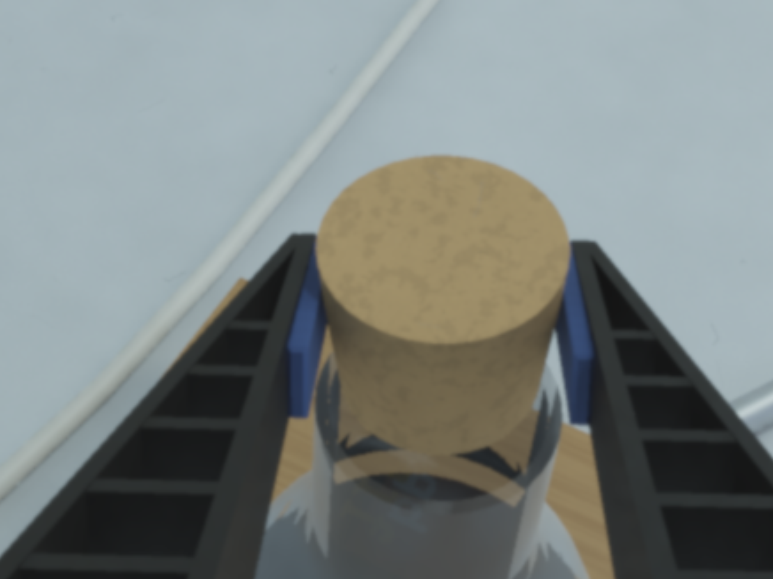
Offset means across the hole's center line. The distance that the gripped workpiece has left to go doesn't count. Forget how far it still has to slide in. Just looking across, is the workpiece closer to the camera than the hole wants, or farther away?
farther away

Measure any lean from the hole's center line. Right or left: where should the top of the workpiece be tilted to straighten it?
right

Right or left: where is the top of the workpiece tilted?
left
